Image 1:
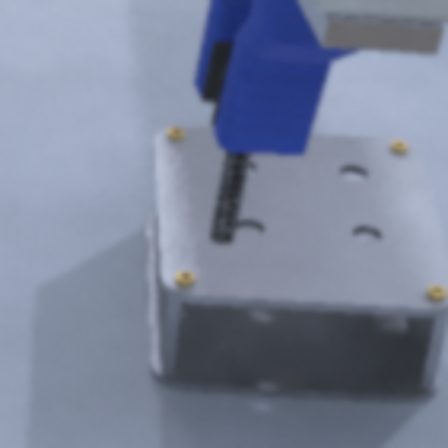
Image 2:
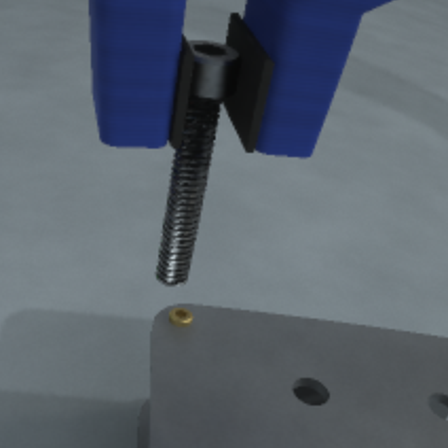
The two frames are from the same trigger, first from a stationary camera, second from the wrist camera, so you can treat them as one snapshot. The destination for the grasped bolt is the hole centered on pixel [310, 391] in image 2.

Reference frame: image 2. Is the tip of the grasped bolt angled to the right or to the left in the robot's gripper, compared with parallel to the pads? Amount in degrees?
0°

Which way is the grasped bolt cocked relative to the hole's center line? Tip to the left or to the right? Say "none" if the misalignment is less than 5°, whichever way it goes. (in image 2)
none

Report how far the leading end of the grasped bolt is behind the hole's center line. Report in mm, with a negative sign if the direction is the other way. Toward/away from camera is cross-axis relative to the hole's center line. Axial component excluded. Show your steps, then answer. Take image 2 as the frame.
Image 2: tip at (171, 277), hole at (310, 391)
Image 1: tip at (221, 238), hole at (249, 227)
Let g be the gap along the axis, d the offset away from image 2's camera, and s the offset to the right in image 2
s ≈ -29.7 mm
In image 2 it looks 9.9 mm out along the axis: 0.76 g + 0.65 d + 0.1 s = 9.9
In image 1 it looks -6.0 mm across the axis (right is positive): -0.99 d + 0.11 s = -6.0
Solving: g = 14.6 mm, d = 2.8 mm
So: 2.8

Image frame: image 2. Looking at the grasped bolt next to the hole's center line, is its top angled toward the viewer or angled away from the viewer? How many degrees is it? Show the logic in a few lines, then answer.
Tip at (171, 277)
30 mm back along its center line: (197, 125)
If it were straight, that would be at (194, 119)
The difference has a component of 4.4 px toward the viewer
At about 2.54 px/mm, that's 4.4 / 2.54 = 1.7 mm
Its top leans asin(1.7 / 30) = 3° that way, so its tip points away from the viewer
So: toward, 3°

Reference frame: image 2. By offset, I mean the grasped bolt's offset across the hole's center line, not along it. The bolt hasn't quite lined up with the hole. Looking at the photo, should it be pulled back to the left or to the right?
It should be pulled back to the right.
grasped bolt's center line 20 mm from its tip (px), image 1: (236, 162)
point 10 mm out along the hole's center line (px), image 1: (254, 192)
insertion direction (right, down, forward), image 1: [-0.06, 0.81, 0.58]
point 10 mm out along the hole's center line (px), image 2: (326, 351)
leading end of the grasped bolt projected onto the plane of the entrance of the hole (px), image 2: (161, 339)
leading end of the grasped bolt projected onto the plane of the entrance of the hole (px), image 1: (214, 292)
